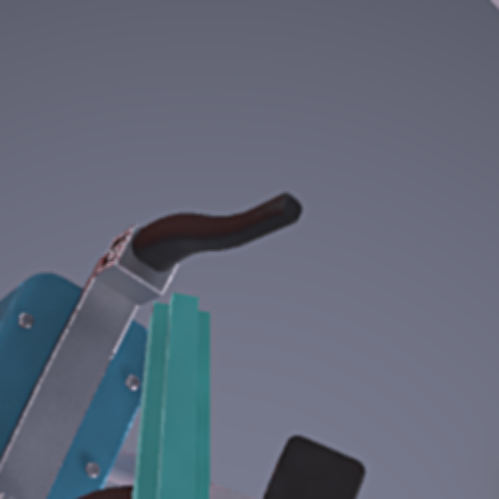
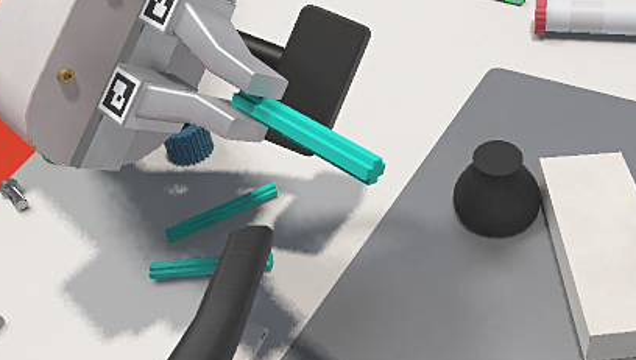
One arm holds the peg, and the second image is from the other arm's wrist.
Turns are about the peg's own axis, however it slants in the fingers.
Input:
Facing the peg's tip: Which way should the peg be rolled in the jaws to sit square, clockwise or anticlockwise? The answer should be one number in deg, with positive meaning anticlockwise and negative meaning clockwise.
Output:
-15
